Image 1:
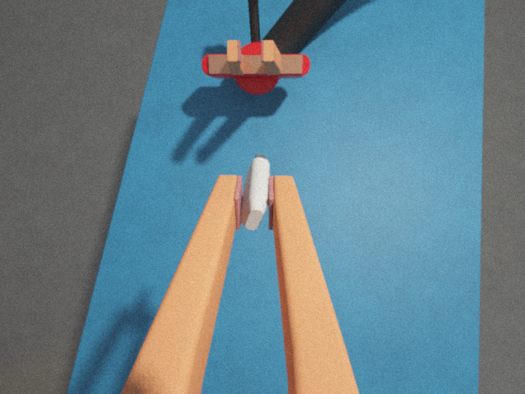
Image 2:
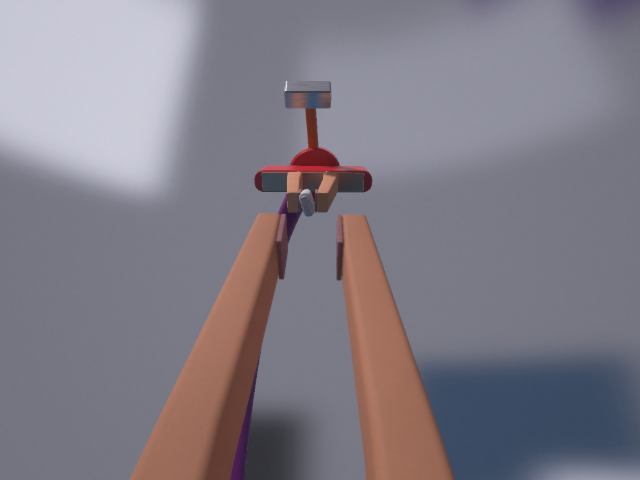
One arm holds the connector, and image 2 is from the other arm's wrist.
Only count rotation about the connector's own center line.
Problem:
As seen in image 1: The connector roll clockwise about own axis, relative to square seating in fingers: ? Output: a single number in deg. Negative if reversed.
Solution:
18
